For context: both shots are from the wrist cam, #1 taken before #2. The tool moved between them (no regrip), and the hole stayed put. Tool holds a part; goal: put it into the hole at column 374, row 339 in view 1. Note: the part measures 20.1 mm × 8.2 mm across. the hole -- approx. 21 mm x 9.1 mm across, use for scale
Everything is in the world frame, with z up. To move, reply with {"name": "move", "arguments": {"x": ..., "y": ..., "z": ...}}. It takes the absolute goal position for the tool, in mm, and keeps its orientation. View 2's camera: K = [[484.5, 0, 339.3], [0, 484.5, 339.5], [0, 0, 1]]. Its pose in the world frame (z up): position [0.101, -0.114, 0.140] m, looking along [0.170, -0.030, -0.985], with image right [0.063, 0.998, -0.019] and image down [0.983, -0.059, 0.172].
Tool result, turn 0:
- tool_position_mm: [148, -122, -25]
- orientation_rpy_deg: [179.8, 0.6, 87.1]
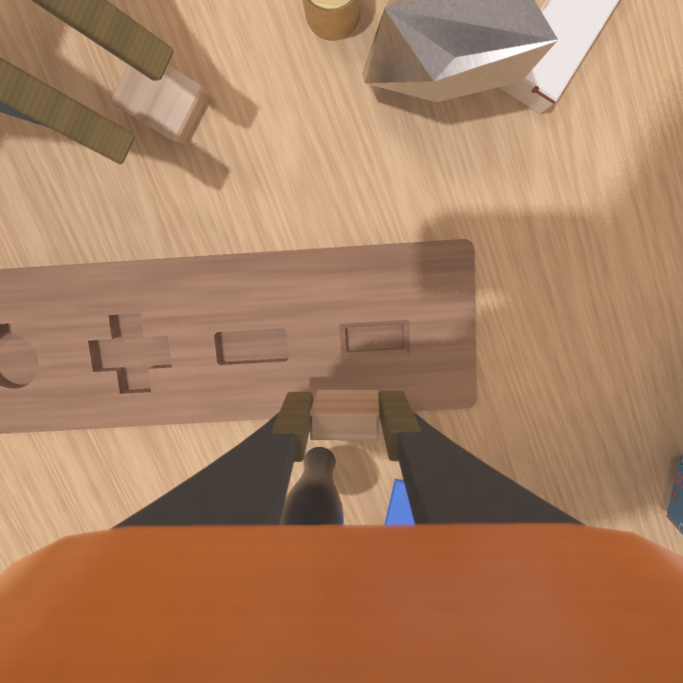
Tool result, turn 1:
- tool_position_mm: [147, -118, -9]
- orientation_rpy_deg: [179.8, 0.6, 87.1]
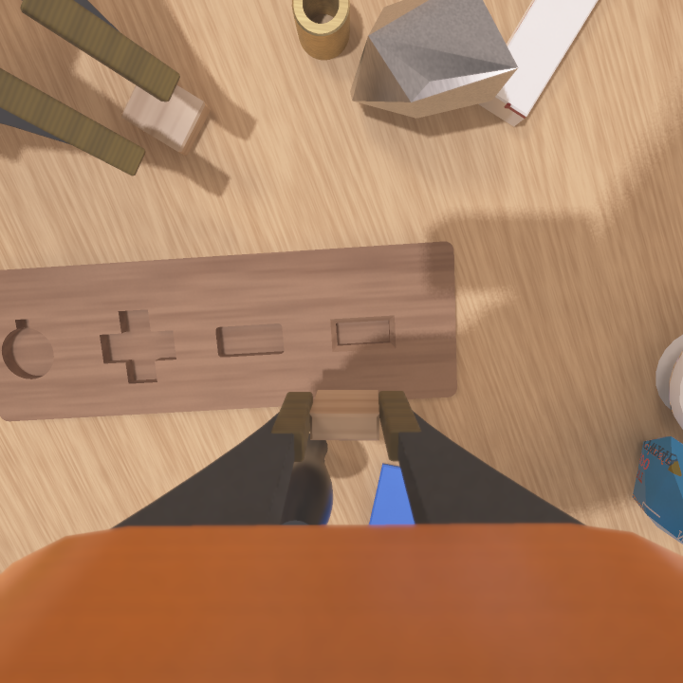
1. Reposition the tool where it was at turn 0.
{"name": "move", "arguments": {"x": 148, "y": -122, "z": -25}}
